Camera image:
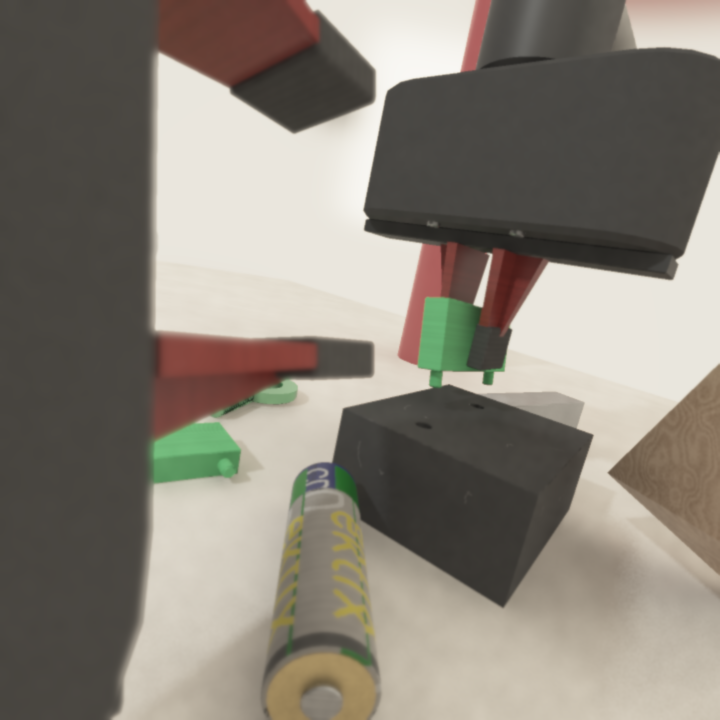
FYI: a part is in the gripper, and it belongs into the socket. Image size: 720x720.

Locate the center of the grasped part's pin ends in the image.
[463, 386]
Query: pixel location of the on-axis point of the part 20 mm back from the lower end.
[469, 338]
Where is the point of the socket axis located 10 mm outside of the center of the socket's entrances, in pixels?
[459, 390]
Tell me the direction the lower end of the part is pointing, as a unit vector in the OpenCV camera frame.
[-0.11, 0.99, 0.06]
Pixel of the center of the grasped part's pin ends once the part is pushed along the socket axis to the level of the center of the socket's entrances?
[459, 403]
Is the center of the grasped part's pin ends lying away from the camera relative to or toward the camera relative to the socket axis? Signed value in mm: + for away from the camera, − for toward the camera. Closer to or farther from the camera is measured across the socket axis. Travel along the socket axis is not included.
18.2
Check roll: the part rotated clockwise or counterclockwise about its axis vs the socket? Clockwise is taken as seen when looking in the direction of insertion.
clockwise
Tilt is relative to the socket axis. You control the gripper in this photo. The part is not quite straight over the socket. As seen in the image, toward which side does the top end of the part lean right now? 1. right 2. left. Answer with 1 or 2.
2
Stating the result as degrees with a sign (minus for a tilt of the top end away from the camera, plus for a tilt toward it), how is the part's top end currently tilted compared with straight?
-7°
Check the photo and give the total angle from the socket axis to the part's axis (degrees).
10
